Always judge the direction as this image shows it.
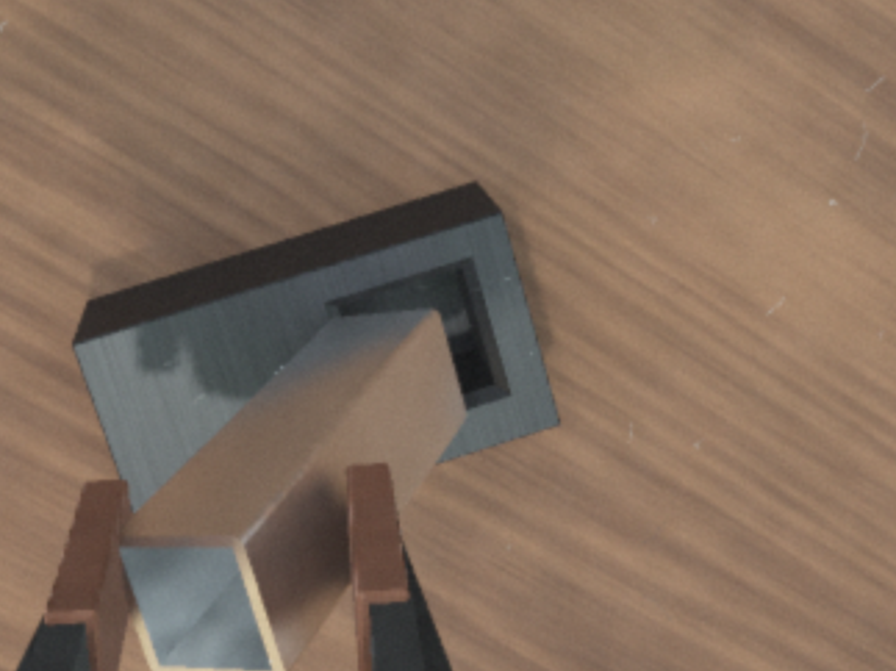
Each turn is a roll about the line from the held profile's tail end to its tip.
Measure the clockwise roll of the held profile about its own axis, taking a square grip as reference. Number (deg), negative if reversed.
-15
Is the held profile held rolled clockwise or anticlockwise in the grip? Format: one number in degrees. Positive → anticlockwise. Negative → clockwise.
15
